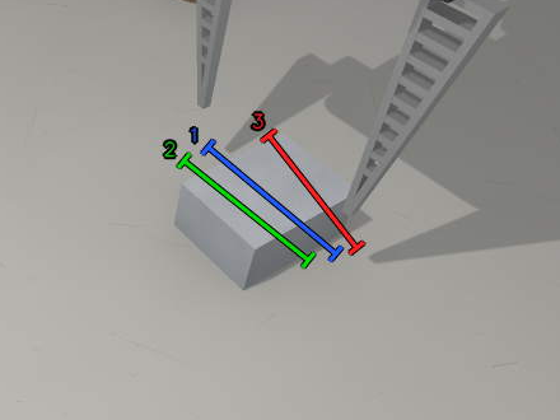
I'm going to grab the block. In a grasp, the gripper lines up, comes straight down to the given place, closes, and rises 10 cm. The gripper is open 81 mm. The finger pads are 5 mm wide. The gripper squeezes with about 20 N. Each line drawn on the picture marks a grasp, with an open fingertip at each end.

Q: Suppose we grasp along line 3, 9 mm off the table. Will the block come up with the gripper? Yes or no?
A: No
